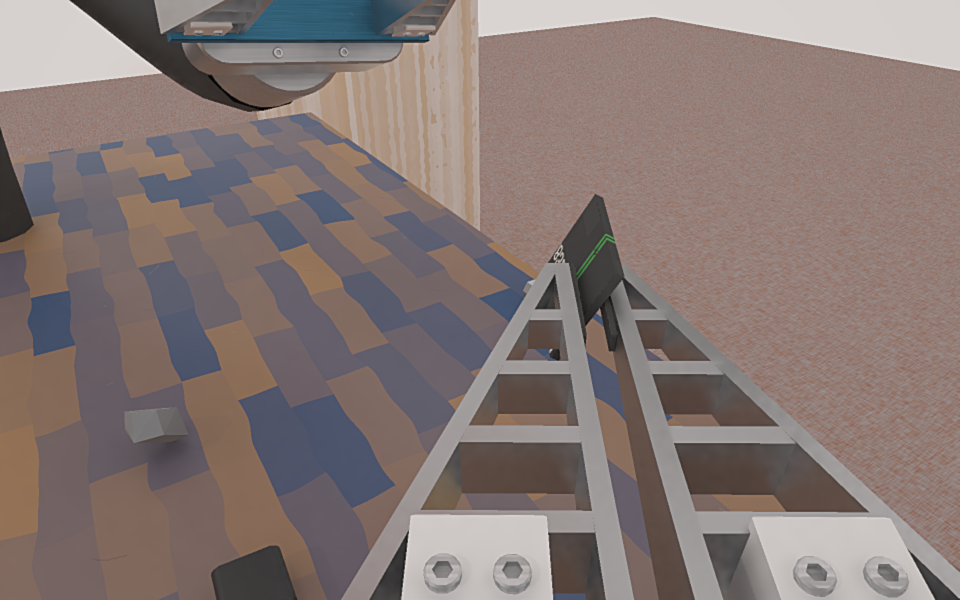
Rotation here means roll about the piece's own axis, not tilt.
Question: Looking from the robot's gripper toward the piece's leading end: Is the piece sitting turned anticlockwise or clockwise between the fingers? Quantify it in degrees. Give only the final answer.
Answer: Clockwise, 28°
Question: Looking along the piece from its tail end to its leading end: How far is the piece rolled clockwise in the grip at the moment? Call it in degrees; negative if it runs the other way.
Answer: 28
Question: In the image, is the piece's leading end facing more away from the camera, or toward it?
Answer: Away
